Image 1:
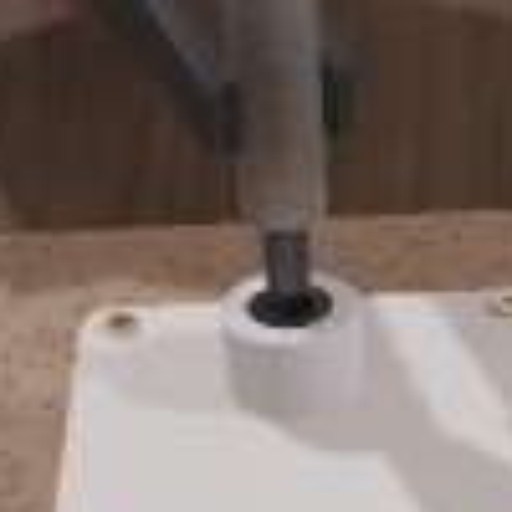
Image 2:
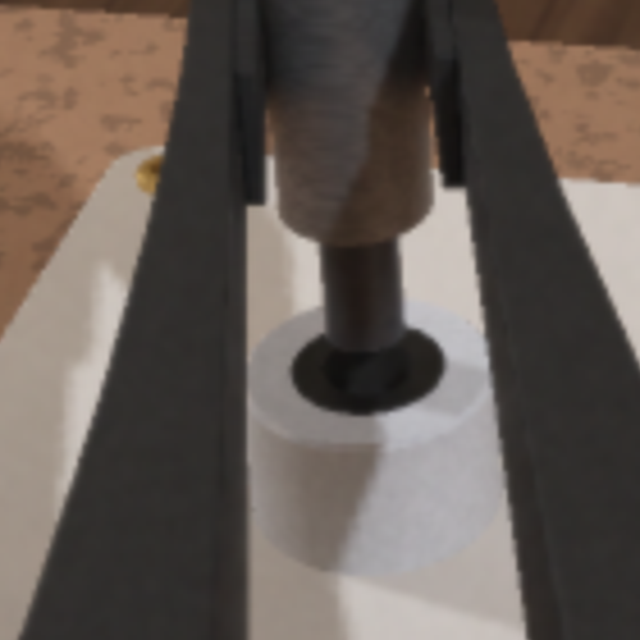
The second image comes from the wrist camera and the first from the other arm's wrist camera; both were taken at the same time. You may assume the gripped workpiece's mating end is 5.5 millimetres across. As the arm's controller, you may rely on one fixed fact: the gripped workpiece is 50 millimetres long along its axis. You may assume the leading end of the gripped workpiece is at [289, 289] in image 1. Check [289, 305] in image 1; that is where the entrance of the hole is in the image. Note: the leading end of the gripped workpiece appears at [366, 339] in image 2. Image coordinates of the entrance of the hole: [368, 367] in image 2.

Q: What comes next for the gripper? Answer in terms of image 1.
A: It's lined up and straight, so slide it straight in.
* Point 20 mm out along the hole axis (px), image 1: [280, 158]
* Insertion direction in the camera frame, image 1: [0.07, 0.78, 0.63]
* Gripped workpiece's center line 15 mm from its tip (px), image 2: [352, 150]
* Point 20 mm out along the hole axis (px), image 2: [350, 116]
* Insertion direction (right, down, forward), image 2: [0.04, 0.89, 0.45]
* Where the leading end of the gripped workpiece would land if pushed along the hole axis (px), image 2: [368, 366]
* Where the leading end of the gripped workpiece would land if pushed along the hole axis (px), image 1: [290, 306]
